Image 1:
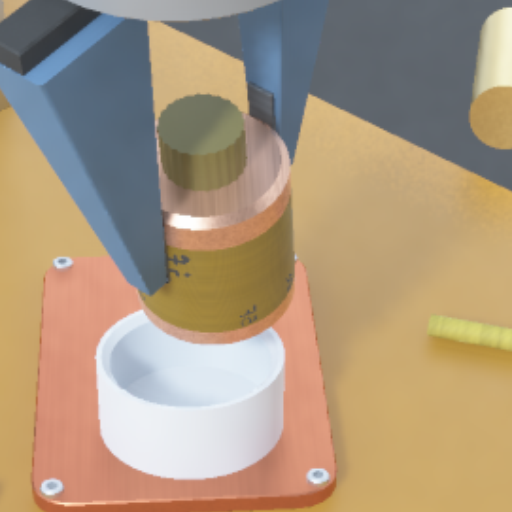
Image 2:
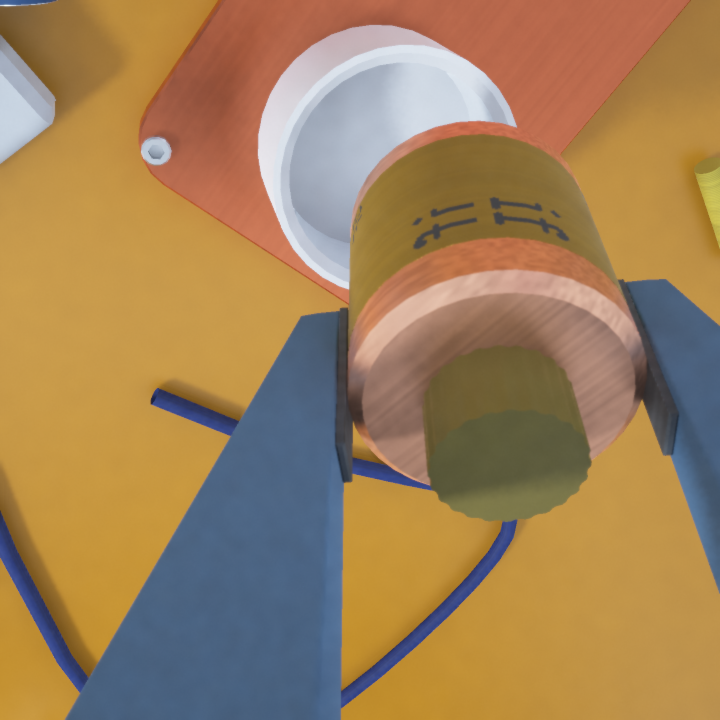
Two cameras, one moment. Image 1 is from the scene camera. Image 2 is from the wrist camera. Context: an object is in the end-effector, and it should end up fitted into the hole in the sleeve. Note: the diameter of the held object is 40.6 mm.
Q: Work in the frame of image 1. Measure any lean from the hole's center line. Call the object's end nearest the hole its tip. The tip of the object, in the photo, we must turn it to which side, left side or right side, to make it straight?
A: left
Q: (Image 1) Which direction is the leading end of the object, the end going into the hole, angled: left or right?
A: right
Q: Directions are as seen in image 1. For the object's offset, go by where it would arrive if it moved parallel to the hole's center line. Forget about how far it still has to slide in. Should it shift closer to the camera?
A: Yes
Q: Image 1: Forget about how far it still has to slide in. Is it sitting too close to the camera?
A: No
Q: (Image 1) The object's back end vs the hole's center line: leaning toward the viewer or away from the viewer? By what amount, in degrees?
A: Toward, 16°
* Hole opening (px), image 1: (190,353)
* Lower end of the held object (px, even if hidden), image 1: (216,288)
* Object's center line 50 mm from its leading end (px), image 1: (203,151)
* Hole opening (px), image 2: (400,179)
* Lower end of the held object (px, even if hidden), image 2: (465,224)
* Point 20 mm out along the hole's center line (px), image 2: (430,214)
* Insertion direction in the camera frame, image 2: [-0.22, -0.49, 0.84]
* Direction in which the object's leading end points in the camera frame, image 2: [0.00, -0.64, 0.77]
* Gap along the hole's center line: 18.7 mm
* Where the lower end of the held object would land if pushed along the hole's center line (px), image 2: (434,190)
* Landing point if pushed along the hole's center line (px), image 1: (217,348)
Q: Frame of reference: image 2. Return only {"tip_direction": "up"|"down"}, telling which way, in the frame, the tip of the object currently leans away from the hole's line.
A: {"tip_direction": "up"}
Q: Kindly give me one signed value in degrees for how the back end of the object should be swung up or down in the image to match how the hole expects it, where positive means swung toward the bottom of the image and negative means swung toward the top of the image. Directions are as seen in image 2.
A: -10°
